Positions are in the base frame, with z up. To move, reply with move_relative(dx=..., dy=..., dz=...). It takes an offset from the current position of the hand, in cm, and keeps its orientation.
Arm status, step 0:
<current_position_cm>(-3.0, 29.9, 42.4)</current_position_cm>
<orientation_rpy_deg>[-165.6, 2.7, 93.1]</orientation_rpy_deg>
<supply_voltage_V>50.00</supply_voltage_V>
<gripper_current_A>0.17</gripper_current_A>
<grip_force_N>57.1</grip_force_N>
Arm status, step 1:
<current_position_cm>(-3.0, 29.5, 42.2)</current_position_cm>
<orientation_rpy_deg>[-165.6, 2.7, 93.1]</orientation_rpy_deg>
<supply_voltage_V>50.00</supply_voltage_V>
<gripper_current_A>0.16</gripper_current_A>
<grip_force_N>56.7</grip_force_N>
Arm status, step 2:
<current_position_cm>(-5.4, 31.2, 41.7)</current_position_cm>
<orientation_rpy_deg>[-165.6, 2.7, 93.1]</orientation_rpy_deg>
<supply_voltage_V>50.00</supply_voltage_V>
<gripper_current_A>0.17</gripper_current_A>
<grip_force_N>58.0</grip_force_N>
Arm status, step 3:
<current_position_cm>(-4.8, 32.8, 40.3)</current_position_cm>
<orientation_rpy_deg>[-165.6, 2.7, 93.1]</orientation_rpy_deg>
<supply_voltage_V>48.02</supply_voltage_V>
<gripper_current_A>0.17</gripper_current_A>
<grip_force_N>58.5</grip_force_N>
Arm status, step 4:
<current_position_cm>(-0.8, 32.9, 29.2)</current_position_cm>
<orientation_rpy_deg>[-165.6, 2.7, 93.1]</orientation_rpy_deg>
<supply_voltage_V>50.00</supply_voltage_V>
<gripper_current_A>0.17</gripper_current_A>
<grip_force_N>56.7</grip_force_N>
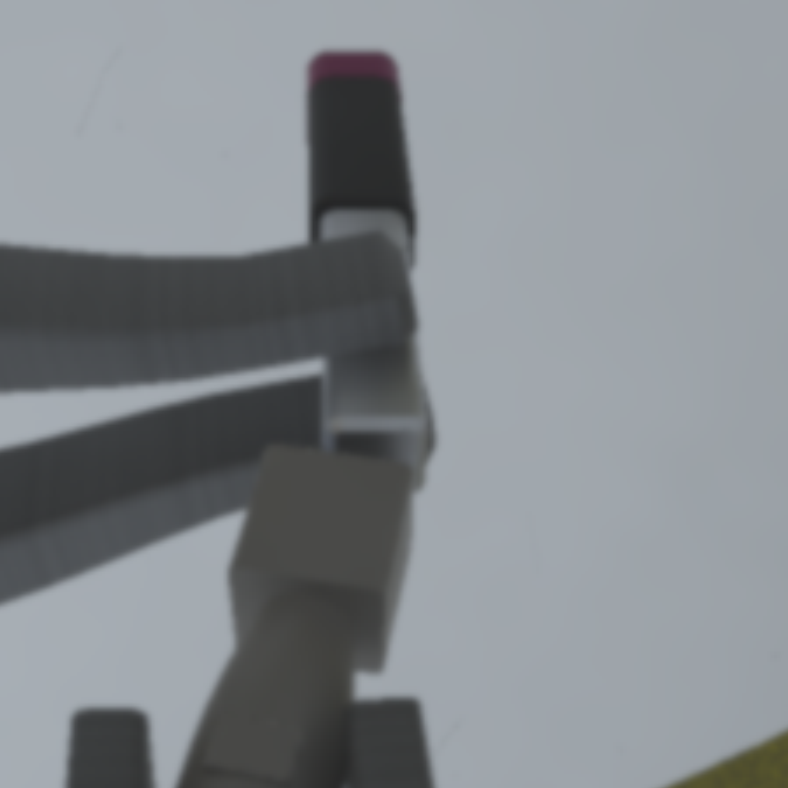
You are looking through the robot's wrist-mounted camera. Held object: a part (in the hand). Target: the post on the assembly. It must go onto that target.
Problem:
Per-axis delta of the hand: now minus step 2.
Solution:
(4.6, 1.7, -12.5)

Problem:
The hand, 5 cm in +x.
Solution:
move_relative(dx=5.0, dy=0.0, dz=0.0)
